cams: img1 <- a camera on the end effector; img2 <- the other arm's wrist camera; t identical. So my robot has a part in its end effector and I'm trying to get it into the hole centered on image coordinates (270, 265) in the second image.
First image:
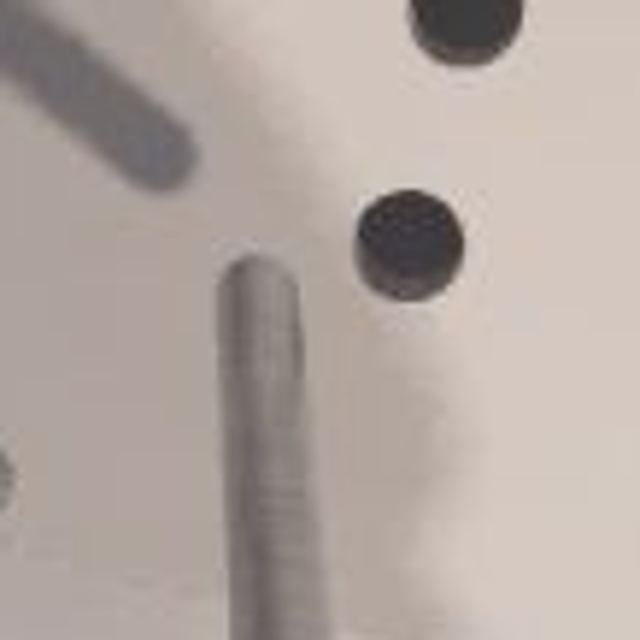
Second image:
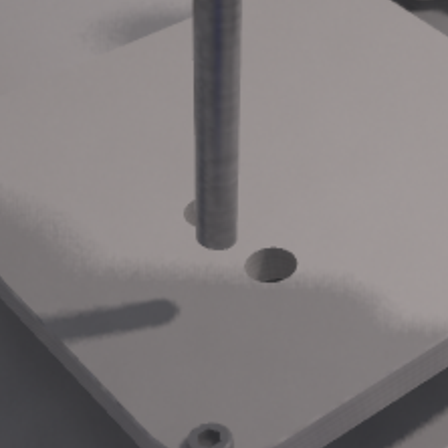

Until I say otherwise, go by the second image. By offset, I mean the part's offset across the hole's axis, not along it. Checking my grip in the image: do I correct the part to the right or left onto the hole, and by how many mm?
Right, 7.3 mm
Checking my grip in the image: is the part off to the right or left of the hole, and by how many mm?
Left, 7.3 mm
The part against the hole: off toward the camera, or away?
toward the camera
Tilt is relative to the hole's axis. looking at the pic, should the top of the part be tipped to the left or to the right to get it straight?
left
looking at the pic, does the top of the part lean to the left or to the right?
right
